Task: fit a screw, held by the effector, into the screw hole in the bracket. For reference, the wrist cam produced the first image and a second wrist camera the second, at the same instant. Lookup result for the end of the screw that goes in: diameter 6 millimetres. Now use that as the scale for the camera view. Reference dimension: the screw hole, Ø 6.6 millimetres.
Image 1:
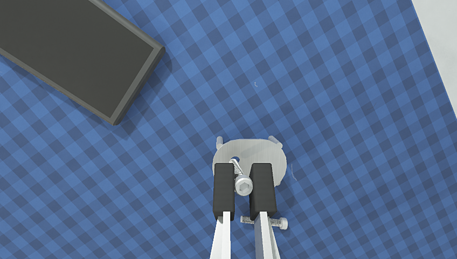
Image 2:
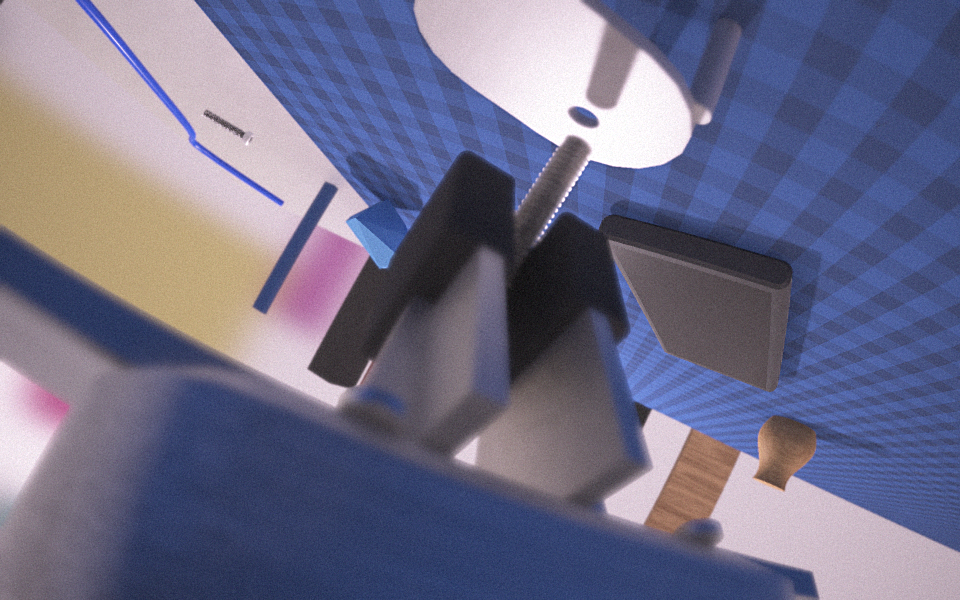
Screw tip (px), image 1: [233, 162]
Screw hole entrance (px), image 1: [235, 160]
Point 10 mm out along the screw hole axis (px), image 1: [236, 166]
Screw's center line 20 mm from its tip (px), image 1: [237, 173]
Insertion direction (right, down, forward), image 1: [-0.05, -0.21, 0.98]
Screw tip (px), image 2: [579, 143]
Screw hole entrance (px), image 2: [583, 117]
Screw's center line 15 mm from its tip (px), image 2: [536, 210]
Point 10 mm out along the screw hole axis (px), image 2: [560, 160]
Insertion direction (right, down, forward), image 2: [0.47, -0.87, 0.16]
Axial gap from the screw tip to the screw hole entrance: 5 mm
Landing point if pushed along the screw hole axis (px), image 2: [590, 123]
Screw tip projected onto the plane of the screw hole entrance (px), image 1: [232, 160]
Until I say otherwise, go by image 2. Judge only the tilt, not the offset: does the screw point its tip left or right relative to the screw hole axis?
Right
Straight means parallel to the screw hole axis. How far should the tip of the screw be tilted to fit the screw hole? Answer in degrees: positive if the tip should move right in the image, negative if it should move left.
-5°
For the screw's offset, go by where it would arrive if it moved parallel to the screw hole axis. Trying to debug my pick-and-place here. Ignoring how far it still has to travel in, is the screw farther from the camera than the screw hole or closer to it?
Farther
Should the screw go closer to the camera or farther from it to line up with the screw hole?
Closer
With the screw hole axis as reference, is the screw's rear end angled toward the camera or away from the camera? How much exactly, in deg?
2° away
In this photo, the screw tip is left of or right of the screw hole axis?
Right
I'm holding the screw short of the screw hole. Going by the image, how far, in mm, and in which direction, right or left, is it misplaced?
2 mm, right
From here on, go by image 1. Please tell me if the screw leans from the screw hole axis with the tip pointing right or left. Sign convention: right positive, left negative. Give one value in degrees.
-4
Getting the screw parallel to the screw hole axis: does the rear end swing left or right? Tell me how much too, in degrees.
4° left
